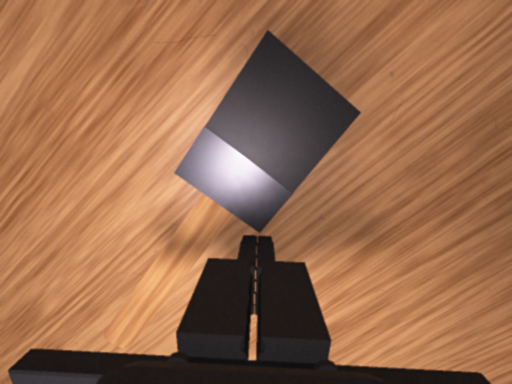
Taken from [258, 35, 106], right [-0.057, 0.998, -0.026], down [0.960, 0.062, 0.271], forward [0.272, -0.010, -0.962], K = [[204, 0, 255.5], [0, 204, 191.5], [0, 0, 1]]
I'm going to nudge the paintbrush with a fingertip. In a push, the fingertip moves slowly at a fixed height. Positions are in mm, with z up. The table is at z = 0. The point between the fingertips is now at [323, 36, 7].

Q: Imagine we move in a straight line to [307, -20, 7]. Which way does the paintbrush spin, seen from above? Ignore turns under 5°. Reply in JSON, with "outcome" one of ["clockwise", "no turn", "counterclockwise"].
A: {"outcome": "clockwise"}

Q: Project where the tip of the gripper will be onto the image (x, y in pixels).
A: [154, 224]

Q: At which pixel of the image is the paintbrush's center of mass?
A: [219, 201]
